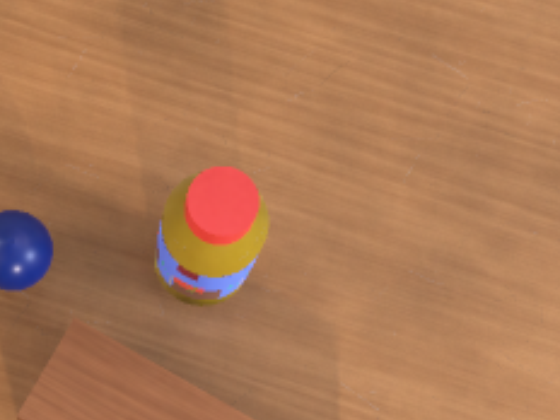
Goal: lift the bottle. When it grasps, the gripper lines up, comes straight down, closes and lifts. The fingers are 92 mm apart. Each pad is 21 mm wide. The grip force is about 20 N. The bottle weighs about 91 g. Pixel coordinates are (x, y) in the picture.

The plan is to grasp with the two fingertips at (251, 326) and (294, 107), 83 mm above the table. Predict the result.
It slips out as the fingers close.
